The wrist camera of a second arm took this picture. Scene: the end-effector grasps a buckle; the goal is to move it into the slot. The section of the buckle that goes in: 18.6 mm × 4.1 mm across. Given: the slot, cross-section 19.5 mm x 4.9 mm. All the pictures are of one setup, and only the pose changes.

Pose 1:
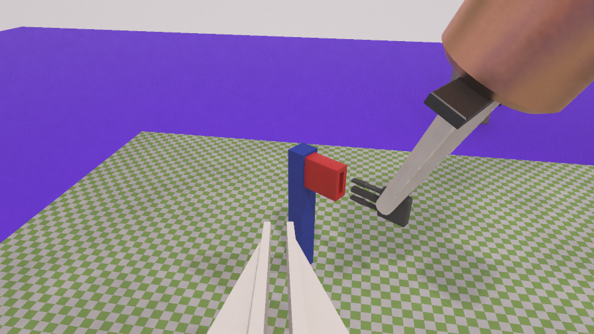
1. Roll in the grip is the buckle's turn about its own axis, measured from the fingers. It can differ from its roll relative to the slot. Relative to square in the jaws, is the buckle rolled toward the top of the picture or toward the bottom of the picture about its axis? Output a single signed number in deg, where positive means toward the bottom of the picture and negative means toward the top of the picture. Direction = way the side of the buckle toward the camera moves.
0.0
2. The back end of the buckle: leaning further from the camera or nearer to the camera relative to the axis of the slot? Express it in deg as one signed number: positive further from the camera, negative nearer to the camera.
0.0
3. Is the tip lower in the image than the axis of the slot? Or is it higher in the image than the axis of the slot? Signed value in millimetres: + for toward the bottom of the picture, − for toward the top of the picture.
0.0
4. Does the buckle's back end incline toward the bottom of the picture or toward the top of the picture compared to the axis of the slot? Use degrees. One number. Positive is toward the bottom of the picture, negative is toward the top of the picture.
0.0
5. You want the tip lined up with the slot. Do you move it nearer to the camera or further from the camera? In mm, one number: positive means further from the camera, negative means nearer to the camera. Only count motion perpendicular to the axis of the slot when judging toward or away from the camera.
0.0
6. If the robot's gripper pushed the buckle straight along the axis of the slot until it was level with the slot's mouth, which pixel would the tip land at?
(341, 183)
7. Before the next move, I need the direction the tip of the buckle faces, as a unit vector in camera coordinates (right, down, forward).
[-0.75, -0.33, 0.58]
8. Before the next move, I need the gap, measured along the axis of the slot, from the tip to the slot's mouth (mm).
9.9 mm

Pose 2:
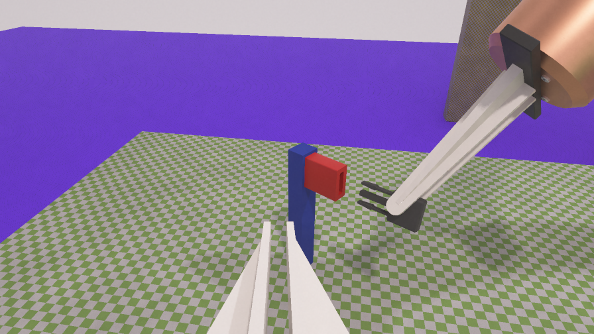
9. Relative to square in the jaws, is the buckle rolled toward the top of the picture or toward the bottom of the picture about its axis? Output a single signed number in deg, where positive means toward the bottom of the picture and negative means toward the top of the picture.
+21.3
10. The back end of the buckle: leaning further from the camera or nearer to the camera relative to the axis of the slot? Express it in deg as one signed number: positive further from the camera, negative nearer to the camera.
+1.7
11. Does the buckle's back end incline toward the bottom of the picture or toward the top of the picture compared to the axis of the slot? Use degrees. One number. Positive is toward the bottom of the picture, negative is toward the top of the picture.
-1.4
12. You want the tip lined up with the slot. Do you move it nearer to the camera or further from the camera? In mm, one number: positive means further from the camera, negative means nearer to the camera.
+6.5
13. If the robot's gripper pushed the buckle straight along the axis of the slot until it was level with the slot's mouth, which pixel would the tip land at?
(337, 181)
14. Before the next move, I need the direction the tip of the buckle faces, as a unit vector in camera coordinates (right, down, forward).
[-0.77, -0.32, 0.55]
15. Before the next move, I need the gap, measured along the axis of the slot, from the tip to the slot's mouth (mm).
20.3 mm

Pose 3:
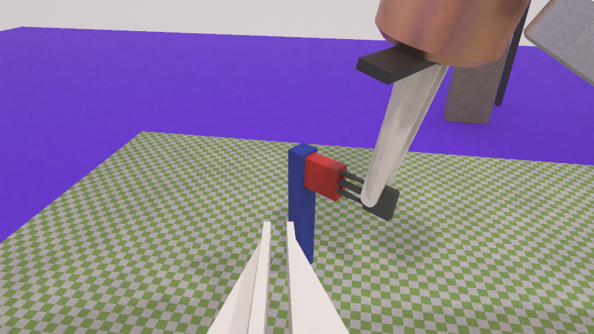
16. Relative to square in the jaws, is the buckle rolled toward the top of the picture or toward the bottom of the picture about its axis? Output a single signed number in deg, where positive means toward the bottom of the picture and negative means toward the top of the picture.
-10.7
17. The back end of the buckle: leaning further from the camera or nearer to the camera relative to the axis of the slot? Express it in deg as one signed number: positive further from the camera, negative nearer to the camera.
+1.5
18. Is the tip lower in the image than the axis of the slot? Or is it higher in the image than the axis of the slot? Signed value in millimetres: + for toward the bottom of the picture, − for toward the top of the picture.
-1.0
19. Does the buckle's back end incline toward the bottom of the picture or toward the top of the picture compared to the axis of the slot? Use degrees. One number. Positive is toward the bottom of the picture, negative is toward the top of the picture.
+1.1
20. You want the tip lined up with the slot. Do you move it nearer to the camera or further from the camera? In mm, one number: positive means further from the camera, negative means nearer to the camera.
+4.4
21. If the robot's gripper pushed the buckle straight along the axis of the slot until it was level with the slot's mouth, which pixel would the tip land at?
(339, 181)
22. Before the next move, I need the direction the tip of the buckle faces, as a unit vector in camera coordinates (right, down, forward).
[-0.75, -0.35, 0.55]
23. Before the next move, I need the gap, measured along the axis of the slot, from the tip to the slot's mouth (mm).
0.4 mm

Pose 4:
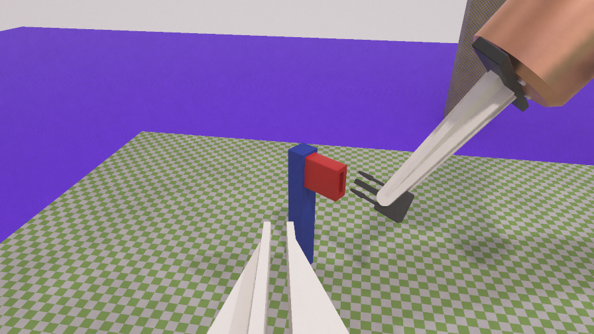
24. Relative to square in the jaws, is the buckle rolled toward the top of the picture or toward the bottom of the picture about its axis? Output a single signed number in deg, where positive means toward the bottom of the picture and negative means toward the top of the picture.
+0.1
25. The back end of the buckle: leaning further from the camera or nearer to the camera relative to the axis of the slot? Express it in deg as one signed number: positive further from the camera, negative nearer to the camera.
-1.7
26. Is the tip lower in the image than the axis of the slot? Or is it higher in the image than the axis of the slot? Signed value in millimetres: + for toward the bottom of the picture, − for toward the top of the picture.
-6.2
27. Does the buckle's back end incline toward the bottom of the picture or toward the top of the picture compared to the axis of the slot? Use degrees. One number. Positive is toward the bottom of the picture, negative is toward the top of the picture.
+5.9
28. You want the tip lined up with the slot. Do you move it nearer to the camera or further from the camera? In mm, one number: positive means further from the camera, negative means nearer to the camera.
-9.2
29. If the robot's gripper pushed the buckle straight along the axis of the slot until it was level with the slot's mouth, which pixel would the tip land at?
(349, 178)
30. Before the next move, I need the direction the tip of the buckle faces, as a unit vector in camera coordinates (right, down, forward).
[-0.69, -0.42, 0.59]
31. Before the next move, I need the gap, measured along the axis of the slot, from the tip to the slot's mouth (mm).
5.5 mm

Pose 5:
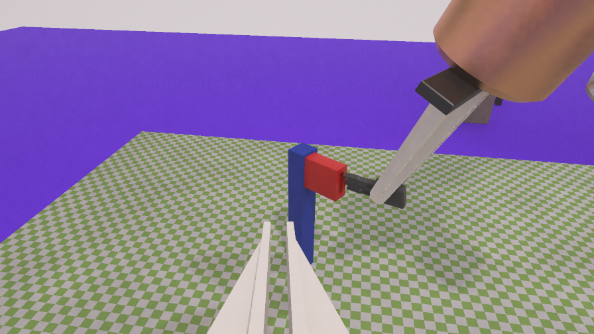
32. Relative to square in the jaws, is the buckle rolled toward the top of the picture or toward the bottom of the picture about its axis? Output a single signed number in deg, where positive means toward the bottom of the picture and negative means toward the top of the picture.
+25.1
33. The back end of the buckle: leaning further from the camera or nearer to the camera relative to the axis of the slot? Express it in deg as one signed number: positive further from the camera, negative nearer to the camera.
+7.5
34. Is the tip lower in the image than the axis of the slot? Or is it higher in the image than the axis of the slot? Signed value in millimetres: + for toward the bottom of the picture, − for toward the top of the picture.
-3.3
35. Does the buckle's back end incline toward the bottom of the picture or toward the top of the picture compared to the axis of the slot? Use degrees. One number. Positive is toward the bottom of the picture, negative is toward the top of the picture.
-6.8
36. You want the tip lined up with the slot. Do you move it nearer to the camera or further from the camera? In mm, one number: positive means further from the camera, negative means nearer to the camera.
-4.0
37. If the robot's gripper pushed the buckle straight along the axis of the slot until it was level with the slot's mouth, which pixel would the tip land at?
(345, 180)
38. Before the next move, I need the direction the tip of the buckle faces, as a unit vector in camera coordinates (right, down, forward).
[-0.85, -0.24, 0.46]
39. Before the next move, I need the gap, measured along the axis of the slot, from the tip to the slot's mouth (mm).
0.9 mm
